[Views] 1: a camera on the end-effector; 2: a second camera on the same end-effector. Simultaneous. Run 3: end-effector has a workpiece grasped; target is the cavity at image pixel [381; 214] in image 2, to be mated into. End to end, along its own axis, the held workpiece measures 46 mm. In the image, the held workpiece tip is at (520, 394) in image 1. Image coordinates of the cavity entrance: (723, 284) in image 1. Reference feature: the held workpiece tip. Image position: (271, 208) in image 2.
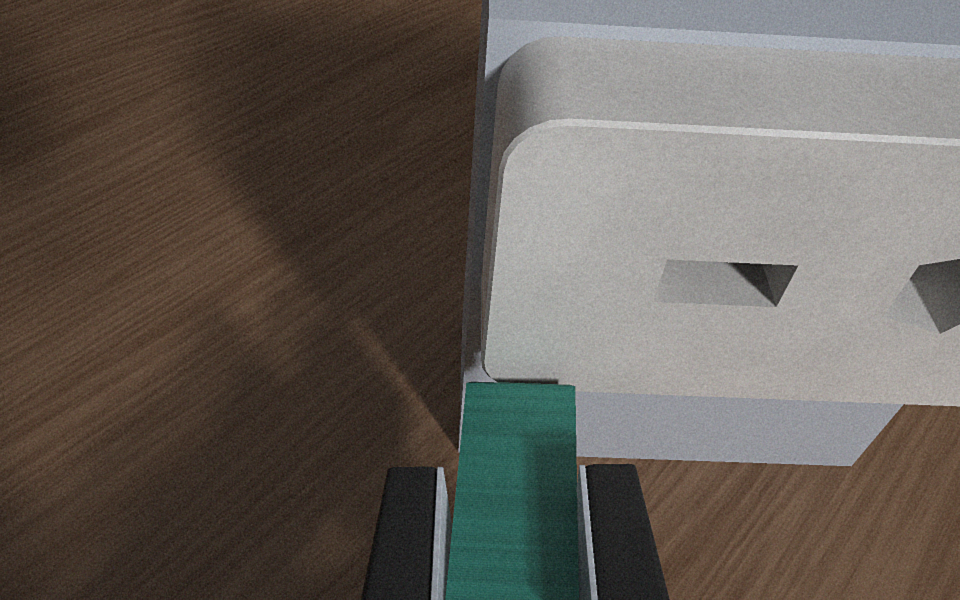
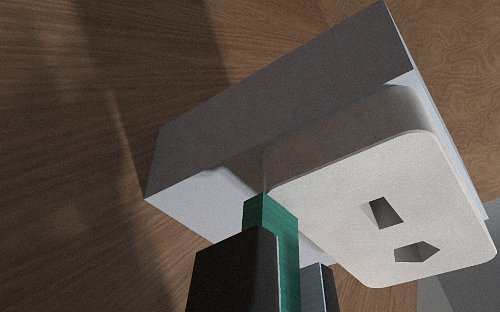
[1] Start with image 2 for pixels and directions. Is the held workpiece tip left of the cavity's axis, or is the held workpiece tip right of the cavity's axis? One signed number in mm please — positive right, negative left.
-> -33.8
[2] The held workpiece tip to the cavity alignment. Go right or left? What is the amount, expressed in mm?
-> right, 33.8 mm
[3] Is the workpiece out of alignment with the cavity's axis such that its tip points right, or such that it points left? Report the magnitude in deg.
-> right, 2°
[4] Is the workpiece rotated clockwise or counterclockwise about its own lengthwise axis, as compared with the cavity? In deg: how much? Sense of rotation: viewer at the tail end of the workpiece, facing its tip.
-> counterclockwise, 6°
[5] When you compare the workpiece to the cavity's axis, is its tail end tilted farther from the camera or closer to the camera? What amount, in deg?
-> closer, 3°
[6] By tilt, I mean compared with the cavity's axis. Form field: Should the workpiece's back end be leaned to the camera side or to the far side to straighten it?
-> The back end should be leaned 3° to the far side.
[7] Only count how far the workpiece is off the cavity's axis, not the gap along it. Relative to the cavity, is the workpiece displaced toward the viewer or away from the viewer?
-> Toward the viewer
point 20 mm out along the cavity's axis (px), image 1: (757, 406)
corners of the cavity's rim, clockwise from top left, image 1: (667, 259), (798, 265), (776, 307), (652, 301)
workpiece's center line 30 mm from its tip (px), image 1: (513, 580)
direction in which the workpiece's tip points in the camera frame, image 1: [0.07, -0.75, 0.65]
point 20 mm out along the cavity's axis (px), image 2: (396, 272)
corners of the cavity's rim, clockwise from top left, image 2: (357, 205), (383, 196), (404, 222), (379, 229)
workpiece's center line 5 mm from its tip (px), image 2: (271, 221)
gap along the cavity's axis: 1.7 mm
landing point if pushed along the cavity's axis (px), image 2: (271, 203)
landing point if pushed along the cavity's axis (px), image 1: (520, 385)
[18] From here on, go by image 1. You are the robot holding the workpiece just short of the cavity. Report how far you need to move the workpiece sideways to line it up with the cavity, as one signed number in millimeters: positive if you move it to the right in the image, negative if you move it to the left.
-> +31.5 mm
